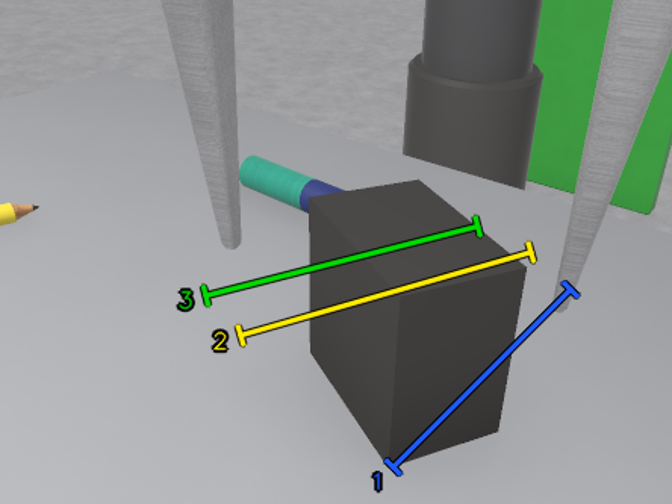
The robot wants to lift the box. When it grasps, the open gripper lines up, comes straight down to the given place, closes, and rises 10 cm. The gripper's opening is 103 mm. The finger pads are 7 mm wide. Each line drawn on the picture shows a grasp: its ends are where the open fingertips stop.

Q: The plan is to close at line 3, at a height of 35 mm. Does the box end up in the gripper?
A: Yes.
